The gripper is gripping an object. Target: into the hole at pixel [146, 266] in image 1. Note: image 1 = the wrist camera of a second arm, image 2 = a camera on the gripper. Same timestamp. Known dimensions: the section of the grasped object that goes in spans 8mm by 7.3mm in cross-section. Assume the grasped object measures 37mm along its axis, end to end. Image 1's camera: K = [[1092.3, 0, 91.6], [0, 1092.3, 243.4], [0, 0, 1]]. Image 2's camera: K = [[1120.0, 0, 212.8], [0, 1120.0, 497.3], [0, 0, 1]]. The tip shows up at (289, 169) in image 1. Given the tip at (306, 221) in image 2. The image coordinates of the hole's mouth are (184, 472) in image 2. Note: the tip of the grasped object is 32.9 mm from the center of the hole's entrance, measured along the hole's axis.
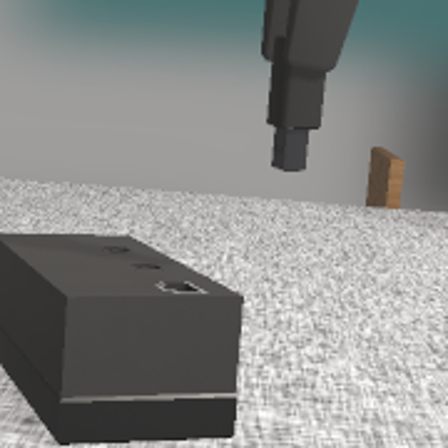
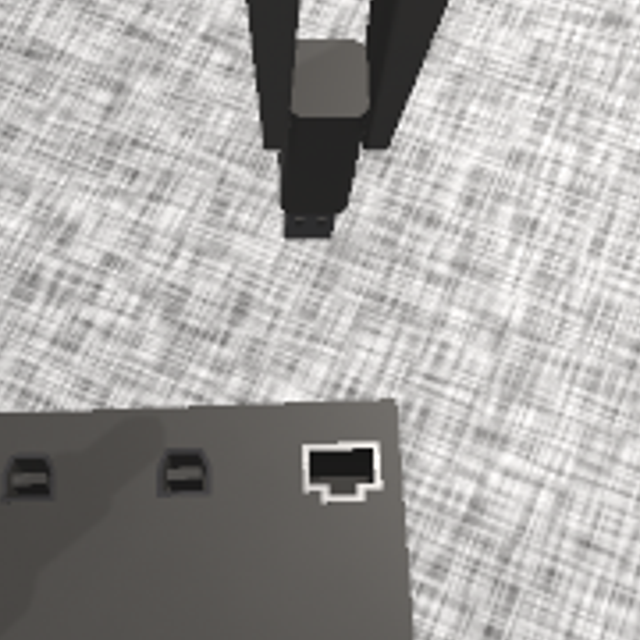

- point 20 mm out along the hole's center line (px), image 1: (151, 200)
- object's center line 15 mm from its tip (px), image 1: (294, 115)
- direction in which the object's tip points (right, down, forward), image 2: [0.00, 0.30, 0.95]
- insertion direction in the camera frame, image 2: [0.06, 0.32, 0.94]
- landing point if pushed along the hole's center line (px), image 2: (303, 315)
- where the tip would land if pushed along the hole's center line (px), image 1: (278, 283)

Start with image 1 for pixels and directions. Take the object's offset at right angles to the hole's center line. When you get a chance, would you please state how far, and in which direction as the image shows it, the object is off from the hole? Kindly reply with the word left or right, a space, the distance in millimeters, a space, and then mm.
right 38.6 mm

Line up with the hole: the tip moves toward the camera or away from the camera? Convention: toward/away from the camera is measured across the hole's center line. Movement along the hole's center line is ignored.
away

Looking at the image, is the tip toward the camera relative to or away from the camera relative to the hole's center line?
toward

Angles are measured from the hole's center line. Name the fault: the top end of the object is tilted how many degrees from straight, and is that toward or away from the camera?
3.5 degrees toward the camera
